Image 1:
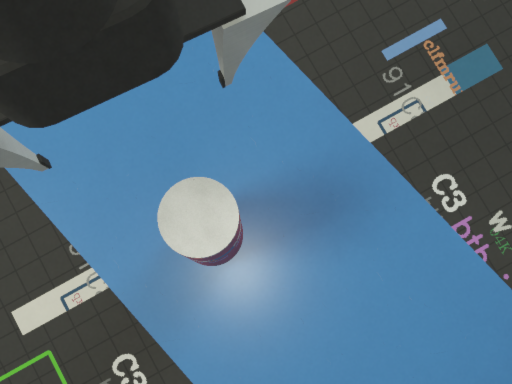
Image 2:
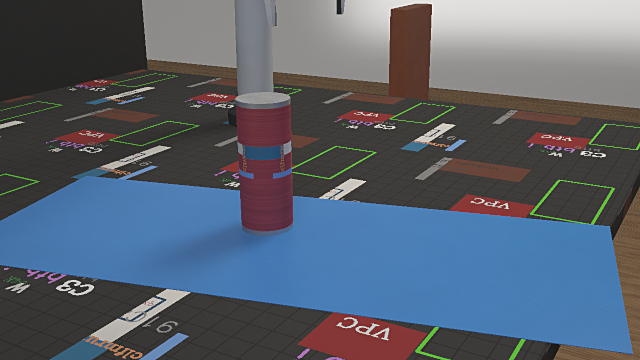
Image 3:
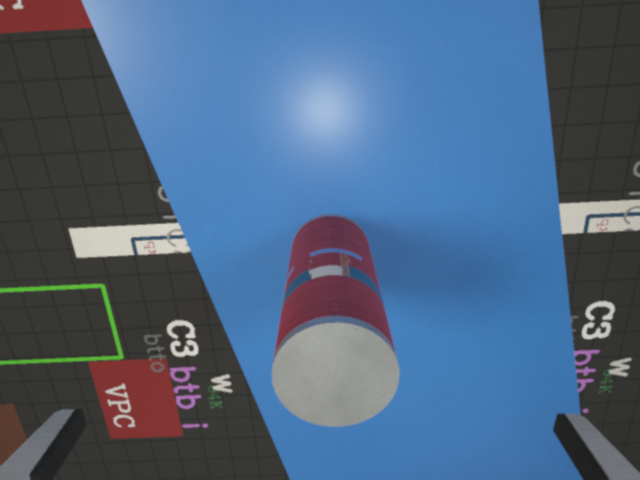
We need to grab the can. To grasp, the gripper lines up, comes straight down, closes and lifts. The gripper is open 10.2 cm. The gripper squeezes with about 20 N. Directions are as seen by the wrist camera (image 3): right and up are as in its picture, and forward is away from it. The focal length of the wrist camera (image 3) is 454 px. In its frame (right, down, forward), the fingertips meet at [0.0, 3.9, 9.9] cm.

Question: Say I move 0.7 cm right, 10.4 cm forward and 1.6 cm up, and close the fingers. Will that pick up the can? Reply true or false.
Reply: false

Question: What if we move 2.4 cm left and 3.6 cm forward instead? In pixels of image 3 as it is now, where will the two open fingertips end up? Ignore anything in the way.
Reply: [68, 369] and [411, 372]

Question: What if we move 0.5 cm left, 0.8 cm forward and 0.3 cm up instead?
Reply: [82, 391] and [513, 395]

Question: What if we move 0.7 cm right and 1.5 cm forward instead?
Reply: [142, 394] and [551, 397]

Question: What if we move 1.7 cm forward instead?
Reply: [120, 390] and [518, 393]

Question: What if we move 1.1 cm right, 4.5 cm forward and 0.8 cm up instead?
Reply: [194, 337] and [515, 340]
